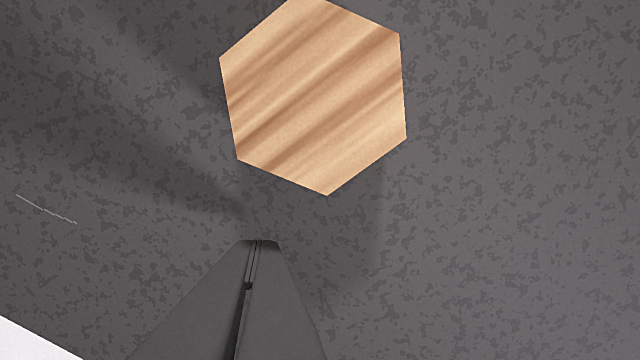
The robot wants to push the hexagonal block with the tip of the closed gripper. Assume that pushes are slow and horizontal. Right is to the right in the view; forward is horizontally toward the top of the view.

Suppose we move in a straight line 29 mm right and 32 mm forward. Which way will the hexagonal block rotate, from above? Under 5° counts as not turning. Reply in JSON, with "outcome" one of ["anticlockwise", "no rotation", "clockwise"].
{"outcome": "anticlockwise"}

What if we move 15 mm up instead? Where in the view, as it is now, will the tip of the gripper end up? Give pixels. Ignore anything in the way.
[248, 265]

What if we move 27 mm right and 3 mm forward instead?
[341, 235]
